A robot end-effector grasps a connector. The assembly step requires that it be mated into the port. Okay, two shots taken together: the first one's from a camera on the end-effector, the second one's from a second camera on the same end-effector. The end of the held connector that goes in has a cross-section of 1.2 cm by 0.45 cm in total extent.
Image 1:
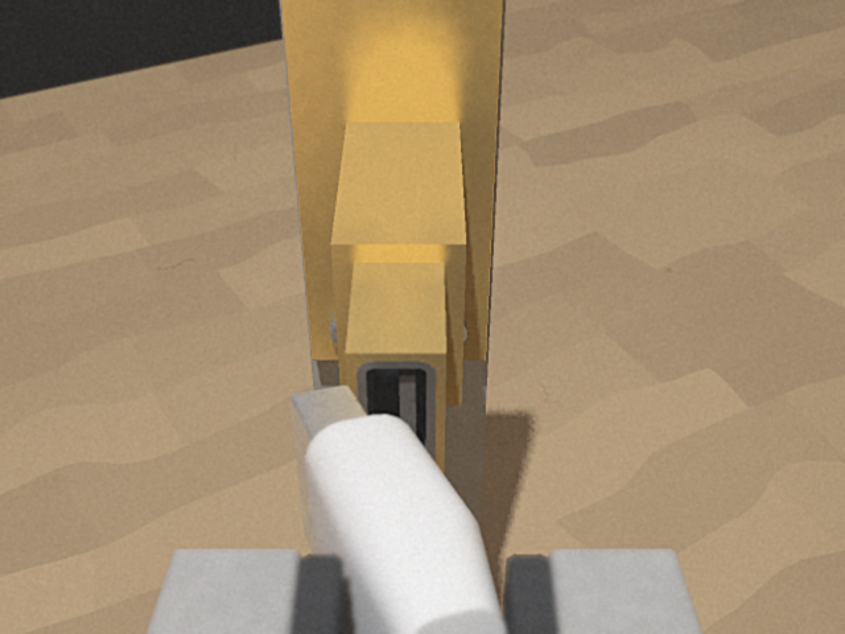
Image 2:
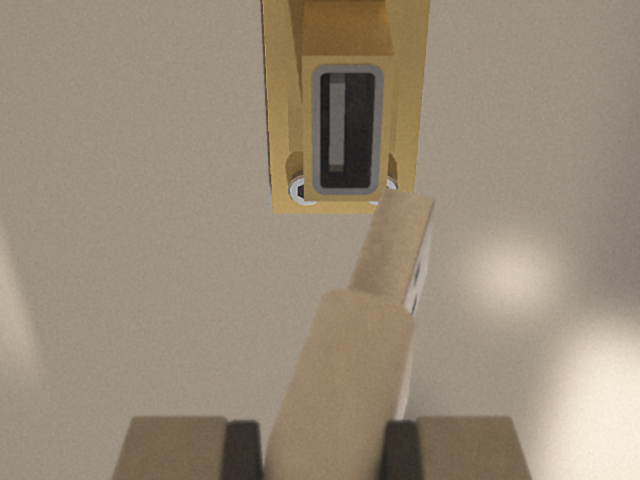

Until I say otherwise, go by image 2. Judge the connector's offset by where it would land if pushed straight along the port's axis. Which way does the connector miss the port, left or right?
right
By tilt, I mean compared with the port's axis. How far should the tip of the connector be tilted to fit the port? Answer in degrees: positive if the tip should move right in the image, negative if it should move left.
-20.1°
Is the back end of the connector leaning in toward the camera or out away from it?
away
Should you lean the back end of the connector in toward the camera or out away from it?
toward
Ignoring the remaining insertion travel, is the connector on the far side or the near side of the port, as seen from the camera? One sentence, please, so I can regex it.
It is on the far side.
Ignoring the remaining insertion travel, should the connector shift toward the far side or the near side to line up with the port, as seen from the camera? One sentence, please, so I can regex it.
It should shift toward the near side.
